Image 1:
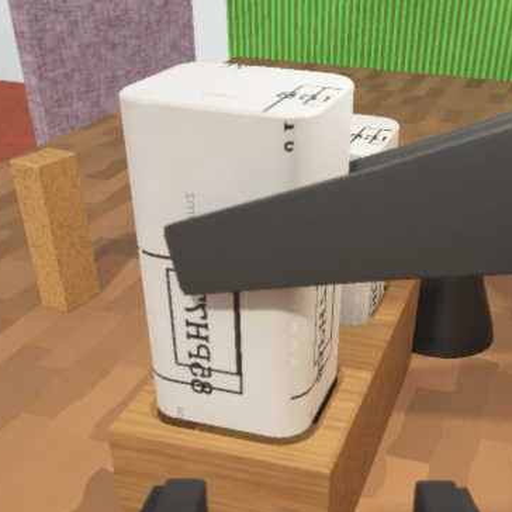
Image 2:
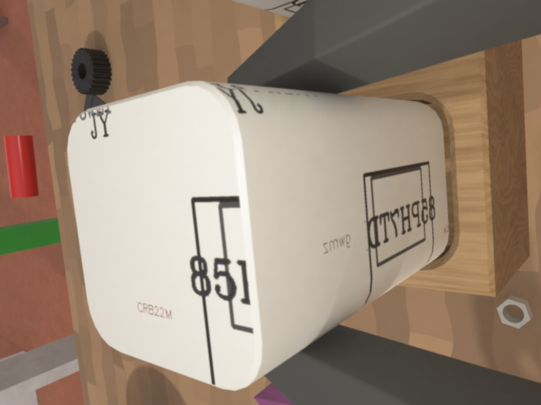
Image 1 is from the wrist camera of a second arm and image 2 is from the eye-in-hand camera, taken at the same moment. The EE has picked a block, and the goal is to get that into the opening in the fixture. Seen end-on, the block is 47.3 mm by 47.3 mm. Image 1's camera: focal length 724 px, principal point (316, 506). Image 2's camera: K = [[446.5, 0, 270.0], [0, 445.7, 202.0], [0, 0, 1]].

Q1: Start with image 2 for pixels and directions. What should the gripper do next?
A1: It's lined up and straight, so guide it straight in.
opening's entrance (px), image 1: (250, 389)
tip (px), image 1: (250, 388)
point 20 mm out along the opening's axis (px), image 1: (248, 330)
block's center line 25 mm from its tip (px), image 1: (248, 313)
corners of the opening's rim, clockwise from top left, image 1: (208, 341), (344, 364), (302, 446), (144, 416)
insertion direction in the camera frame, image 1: [-0.03, 0.76, 0.65]
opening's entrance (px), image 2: (370, 184)
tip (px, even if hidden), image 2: (369, 185)
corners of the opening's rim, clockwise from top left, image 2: (300, 117), (444, 93), (454, 266), (312, 255)
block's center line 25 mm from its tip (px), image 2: (327, 194)
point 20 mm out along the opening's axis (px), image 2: (337, 192)
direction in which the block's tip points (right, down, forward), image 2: [0.63, -0.14, 0.77]
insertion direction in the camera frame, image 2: [0.63, -0.14, 0.76]
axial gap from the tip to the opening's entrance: 0.4 mm
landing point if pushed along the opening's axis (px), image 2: (370, 184)
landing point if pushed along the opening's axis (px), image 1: (250, 389)
